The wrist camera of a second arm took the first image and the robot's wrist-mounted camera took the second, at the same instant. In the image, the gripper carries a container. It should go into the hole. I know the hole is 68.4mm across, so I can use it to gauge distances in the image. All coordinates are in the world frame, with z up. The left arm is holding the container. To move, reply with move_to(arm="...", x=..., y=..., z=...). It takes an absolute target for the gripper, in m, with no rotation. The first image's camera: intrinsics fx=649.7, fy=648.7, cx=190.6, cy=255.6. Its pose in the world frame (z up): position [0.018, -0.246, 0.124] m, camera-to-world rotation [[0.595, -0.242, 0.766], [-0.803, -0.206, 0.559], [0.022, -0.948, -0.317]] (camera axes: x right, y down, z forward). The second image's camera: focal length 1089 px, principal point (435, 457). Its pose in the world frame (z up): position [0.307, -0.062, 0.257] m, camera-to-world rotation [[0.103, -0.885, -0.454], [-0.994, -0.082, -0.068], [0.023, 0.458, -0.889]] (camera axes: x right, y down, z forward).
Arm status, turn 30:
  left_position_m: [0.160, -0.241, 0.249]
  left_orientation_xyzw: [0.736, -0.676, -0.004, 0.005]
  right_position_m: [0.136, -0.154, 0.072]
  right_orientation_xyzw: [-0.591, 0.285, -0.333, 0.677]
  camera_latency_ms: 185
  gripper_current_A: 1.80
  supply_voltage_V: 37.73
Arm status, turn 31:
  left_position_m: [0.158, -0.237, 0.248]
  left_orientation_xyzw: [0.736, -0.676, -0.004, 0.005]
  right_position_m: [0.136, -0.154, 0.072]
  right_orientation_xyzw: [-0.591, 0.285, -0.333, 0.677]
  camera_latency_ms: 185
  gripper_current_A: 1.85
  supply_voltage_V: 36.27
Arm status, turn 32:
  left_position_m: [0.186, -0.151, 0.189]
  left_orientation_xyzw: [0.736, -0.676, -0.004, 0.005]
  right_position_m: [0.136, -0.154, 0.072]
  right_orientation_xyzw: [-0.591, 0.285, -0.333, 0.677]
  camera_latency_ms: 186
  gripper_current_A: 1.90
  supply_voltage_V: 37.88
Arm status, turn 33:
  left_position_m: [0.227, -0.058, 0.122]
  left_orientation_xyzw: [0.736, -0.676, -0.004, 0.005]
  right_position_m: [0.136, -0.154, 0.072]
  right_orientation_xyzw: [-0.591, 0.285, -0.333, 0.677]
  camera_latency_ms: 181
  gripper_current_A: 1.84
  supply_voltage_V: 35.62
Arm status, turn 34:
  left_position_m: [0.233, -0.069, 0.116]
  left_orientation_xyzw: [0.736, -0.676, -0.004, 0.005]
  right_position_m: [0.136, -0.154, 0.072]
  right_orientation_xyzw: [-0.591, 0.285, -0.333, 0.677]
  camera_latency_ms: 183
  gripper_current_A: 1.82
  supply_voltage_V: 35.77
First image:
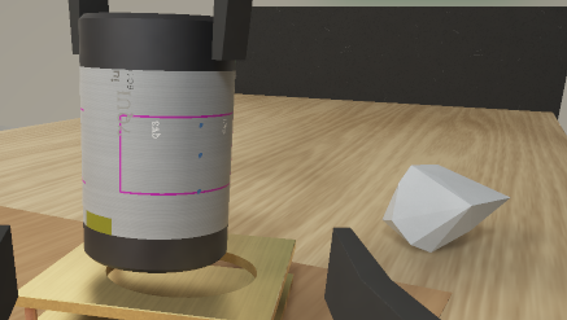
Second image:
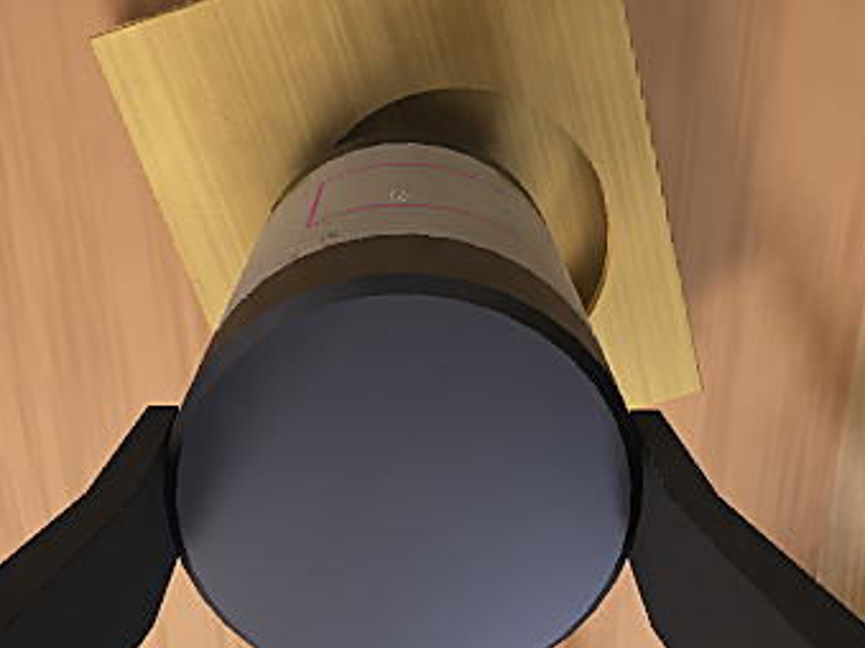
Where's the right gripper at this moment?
[0.136, -0.154, 0.072]

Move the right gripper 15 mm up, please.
move_to(arm="right", x=0.136, y=-0.154, z=0.087)
